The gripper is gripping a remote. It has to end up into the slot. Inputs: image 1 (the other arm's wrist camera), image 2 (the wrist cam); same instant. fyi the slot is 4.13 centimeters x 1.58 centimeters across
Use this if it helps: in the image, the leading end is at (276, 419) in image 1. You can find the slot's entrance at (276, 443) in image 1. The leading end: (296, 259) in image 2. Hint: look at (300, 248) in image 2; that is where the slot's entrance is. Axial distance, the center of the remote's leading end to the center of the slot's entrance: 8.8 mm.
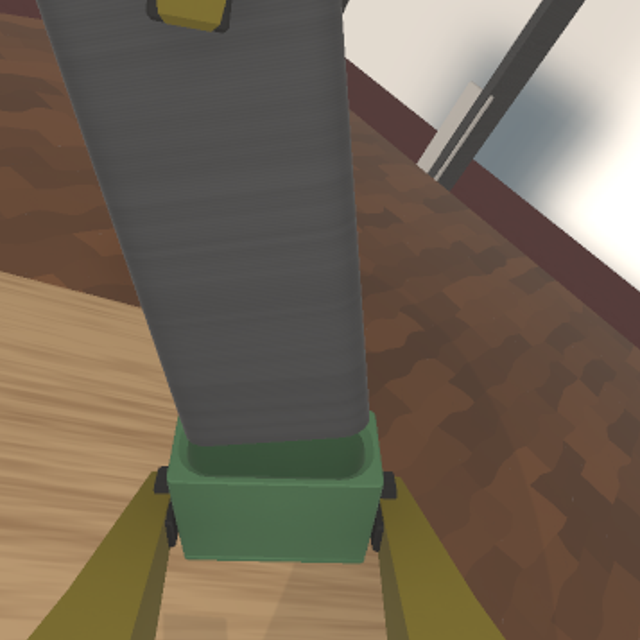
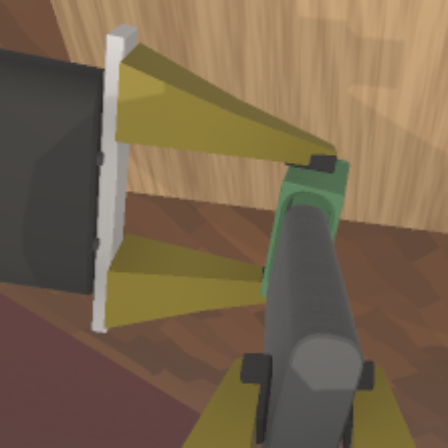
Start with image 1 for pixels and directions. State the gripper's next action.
Swing the remote's back end 9.2° to the right and 7.6° toward the viewer, pivoting on its leading end. Then slide it straight in.
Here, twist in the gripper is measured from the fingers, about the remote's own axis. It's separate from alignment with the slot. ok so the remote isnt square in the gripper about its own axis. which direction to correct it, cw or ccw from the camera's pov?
ccw
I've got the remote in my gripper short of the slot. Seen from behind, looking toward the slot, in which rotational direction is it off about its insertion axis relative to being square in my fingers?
Clockwise
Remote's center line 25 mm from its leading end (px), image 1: (257, 324)
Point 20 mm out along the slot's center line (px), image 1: (277, 383)
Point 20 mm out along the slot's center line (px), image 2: (292, 275)
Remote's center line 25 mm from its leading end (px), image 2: (298, 287)
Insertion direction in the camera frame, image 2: [0.10, -0.46, 0.88]
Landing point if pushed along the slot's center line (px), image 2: (299, 248)
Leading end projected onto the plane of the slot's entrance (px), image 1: (276, 444)
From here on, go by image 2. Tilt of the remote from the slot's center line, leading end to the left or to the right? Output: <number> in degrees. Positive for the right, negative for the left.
-7.0
